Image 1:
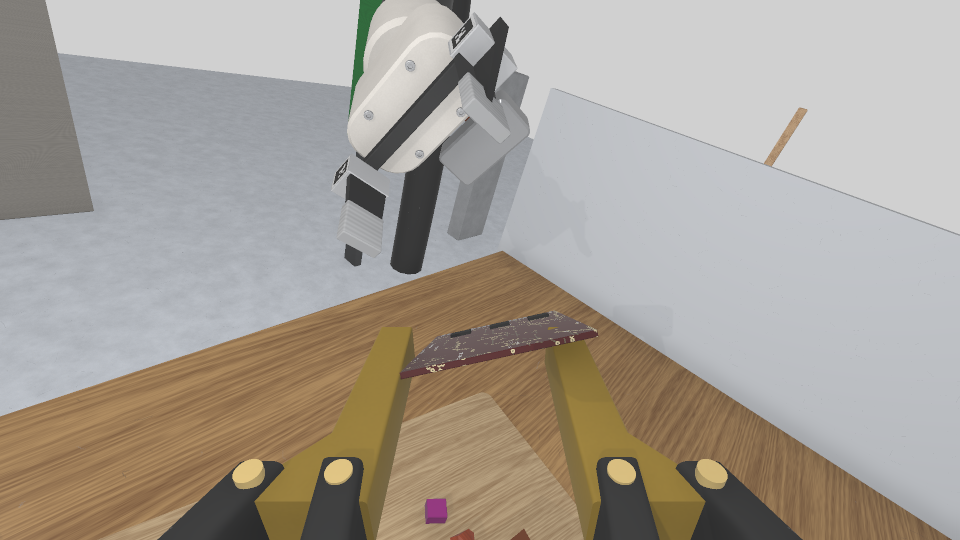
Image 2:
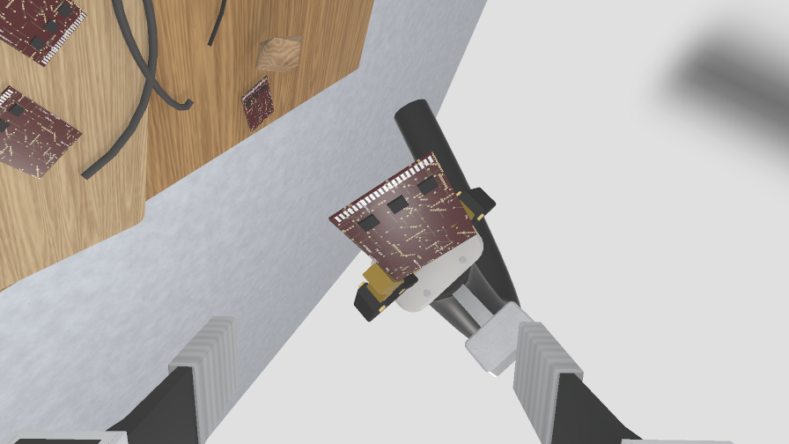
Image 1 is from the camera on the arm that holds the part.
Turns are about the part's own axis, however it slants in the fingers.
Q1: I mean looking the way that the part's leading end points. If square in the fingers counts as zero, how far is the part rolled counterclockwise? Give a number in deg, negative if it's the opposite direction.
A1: 13

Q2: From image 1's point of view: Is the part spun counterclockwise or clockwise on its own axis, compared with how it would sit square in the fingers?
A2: counterclockwise

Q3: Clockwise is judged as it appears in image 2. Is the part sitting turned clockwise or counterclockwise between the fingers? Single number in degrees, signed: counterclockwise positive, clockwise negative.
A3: -13
